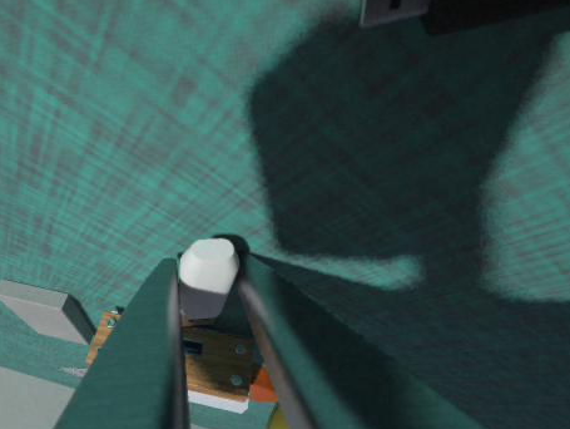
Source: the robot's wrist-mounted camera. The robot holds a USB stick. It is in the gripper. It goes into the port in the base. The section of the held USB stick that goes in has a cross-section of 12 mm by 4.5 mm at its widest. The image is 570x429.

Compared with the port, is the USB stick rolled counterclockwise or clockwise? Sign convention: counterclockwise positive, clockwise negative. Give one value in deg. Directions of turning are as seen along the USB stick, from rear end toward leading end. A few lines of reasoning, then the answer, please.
Across its leading end, its midline runs from (180, 320) to (212, 318)
Matched to the port, that would run from (181, 316) to (212, 323)
So it's rolled about 18° counterclockwise
=> 18
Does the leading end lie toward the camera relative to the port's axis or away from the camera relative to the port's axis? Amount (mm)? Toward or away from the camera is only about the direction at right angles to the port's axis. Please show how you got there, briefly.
Leading end at (196, 319), port at (187, 346)
Gap along the axis ≈ 24.0 mm
Pushed straight in, it lands at (197, 340)
Its miss has a component of 5.2 px away from the camera
Scale that way ≈ 2.26 px/mm
Offset = 5.2 / 2.26 = 2.3 mm
=> Away, 2.3 mm
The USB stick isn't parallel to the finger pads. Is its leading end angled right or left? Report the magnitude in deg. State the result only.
Left, 5°
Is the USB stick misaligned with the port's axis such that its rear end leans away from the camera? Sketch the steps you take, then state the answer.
Leading end at (196, 319)
30 mm back along its center line: (205, 282)
If it were straight, that would be at (195, 280)
The difference has a component of 2.5 px toward the camera
At about 3.07 px/mm, that's 2.5 / 3.07 = 0.8 mm
Its rear end leans asin(0.8 / 30) = 2° that way, so its leading end points away from the camera
=> No
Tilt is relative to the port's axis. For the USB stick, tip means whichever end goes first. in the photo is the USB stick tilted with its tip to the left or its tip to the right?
left
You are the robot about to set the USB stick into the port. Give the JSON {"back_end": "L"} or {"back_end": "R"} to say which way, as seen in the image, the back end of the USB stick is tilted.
{"back_end": "R"}
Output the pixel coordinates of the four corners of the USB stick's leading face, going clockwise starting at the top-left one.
(180, 315), (211, 312), (213, 324), (181, 326)
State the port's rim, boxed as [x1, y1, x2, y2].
[172, 338, 202, 354]
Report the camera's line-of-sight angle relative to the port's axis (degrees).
17°
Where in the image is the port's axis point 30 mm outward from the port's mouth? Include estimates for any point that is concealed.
(184, 320)
